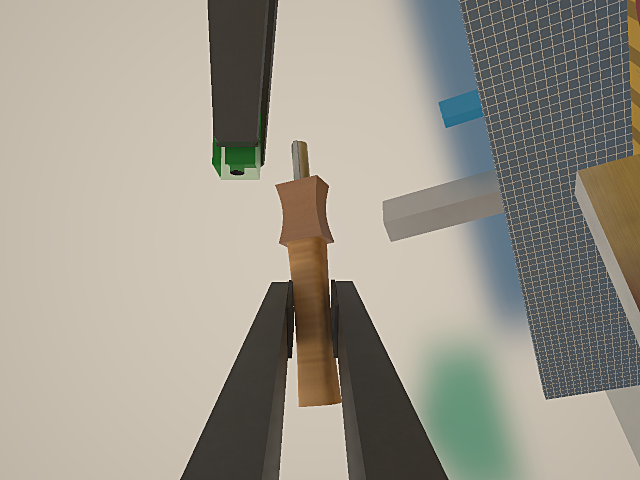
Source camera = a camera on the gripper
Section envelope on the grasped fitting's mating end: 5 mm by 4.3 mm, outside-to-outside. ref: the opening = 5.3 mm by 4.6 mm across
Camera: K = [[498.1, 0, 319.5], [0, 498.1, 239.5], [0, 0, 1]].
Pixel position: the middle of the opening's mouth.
(237, 173)
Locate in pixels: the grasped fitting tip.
(299, 144)
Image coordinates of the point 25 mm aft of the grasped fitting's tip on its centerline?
(306, 234)
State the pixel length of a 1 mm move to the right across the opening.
3.2
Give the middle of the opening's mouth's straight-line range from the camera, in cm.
16.3 cm
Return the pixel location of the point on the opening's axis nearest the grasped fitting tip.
(237, 177)
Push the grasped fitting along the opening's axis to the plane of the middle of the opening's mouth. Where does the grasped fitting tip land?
(299, 139)
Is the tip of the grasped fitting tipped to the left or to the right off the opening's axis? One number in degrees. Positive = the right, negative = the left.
-4
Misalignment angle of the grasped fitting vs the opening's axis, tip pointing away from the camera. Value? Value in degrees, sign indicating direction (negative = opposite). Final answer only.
5
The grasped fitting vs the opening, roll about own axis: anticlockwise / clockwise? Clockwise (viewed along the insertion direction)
Anticlockwise
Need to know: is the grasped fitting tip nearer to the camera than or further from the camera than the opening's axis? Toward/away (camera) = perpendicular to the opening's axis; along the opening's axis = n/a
Nearer
